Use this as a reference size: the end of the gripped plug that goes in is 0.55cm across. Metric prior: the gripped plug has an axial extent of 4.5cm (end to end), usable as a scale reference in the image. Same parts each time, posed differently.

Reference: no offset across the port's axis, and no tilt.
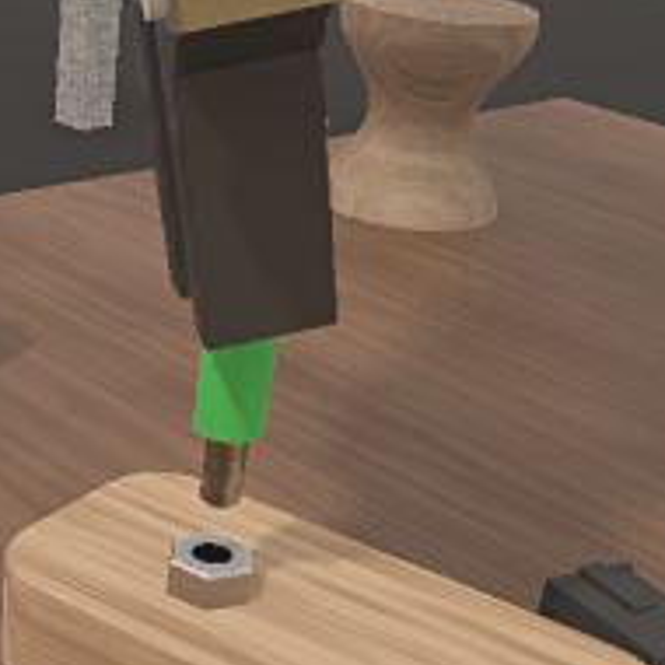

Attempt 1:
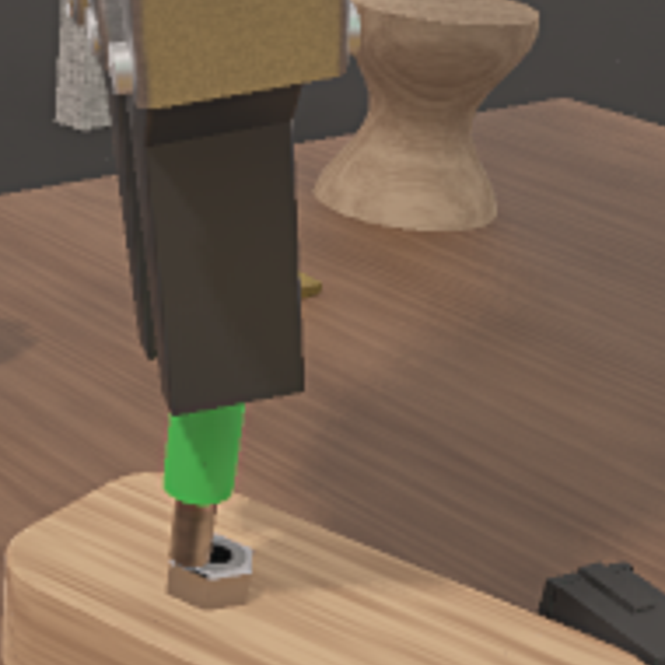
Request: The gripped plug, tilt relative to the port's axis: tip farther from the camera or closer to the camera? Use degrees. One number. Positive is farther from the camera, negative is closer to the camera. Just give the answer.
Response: 0.0
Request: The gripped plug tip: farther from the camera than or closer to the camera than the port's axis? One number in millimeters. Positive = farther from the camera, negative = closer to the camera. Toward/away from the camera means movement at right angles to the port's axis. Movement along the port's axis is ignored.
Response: -5.7
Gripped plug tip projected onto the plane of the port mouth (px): (187, 571)

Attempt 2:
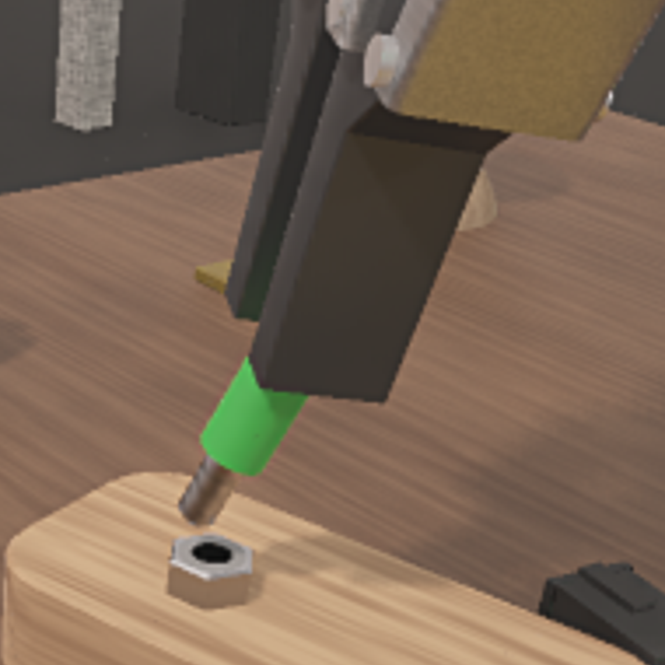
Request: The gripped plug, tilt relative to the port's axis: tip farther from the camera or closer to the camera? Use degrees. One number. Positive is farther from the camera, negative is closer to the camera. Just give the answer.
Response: 2.5
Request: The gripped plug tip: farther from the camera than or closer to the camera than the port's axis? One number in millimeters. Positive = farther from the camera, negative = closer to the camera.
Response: -1.7
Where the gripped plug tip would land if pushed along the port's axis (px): (188, 557)

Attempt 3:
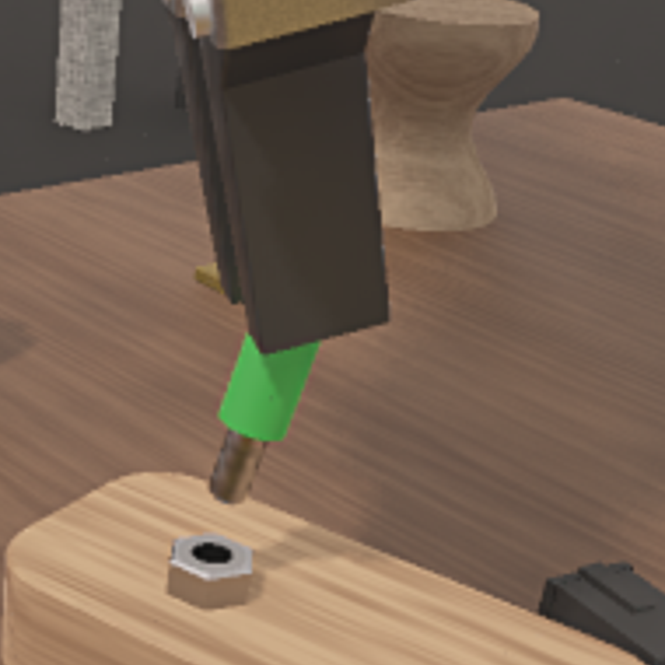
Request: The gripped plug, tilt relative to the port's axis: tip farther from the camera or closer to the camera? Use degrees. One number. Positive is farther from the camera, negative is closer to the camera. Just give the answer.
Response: -3.2
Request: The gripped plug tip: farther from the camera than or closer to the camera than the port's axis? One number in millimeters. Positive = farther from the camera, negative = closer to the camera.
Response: 0.8
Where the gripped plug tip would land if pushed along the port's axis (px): (218, 551)

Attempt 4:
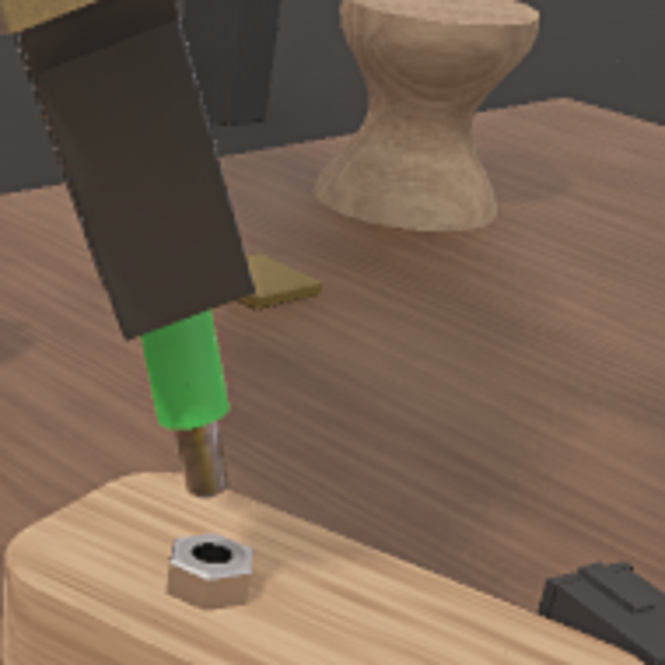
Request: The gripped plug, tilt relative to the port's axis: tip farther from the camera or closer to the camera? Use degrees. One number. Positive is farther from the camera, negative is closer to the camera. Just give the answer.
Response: -1.2
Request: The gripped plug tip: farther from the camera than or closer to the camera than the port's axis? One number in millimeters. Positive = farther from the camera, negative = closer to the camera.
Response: -4.7
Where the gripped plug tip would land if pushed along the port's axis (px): (198, 569)

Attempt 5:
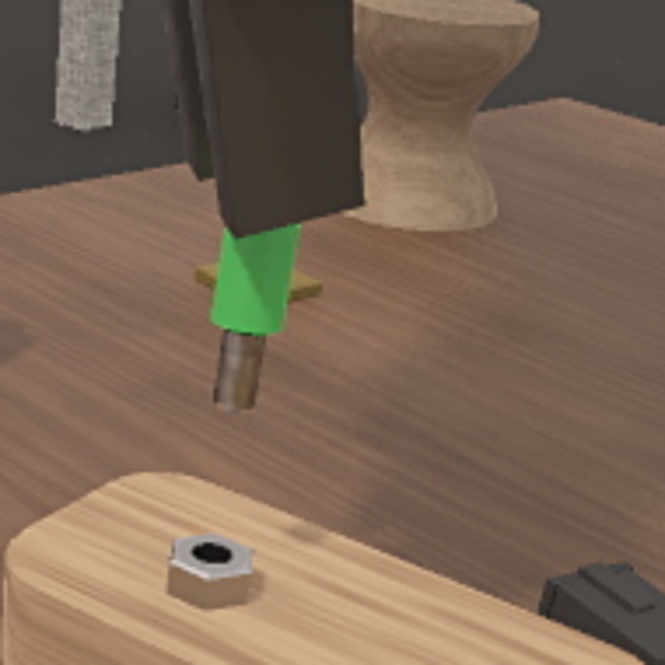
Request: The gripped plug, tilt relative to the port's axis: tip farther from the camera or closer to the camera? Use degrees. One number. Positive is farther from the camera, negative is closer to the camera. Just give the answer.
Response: -8.6
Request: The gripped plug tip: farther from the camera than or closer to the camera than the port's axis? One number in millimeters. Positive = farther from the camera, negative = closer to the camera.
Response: 1.4
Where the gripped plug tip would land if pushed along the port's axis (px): (214, 548)

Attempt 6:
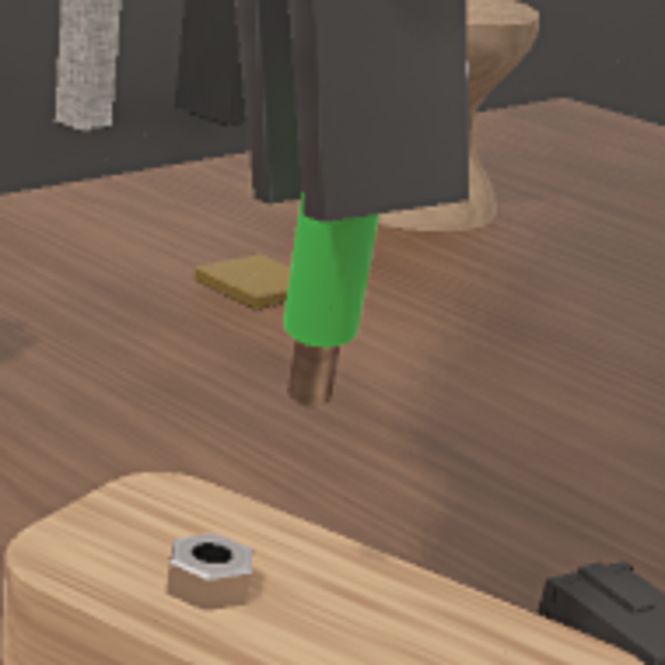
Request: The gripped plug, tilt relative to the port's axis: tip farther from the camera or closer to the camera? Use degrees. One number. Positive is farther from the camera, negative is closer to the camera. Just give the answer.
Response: 13.5
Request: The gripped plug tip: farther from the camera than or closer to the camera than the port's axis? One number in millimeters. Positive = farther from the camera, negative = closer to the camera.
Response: -0.9
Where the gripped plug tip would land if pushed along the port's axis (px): (281, 566)

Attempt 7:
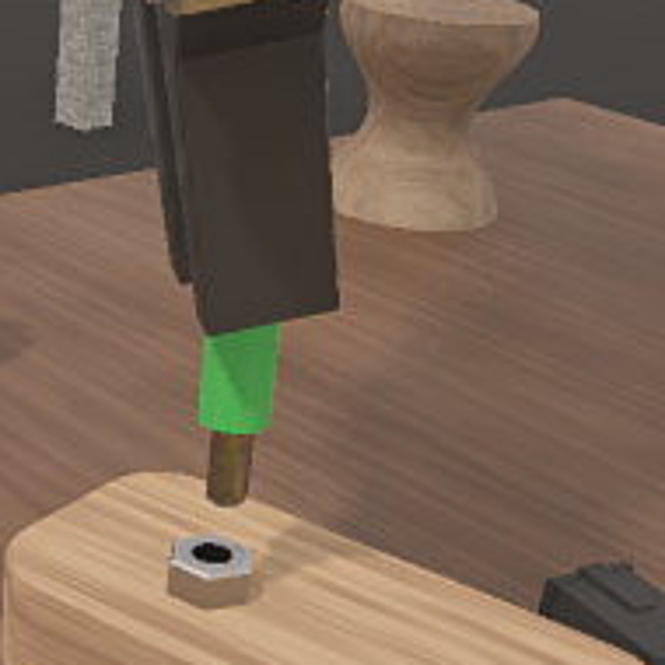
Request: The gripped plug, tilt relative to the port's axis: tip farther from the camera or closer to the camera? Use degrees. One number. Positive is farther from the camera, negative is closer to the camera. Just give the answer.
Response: -6.7
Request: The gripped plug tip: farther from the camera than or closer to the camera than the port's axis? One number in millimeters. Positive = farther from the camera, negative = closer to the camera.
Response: -2.9
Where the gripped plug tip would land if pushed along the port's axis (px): (217, 565)
